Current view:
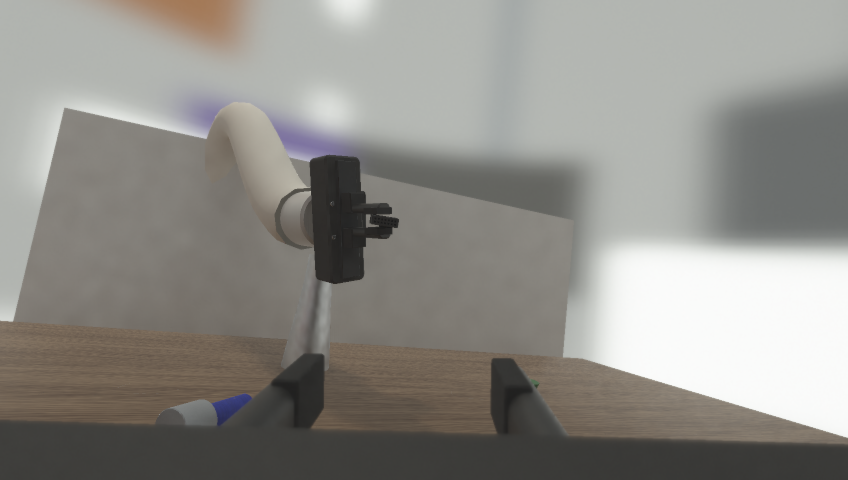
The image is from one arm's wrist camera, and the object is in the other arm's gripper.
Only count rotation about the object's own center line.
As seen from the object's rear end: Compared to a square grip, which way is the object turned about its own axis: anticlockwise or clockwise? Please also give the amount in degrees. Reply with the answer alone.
Anticlockwise, 11°
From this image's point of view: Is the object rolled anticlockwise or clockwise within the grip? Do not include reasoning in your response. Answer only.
Clockwise
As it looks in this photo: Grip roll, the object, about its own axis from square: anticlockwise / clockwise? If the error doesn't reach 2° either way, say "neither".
Clockwise
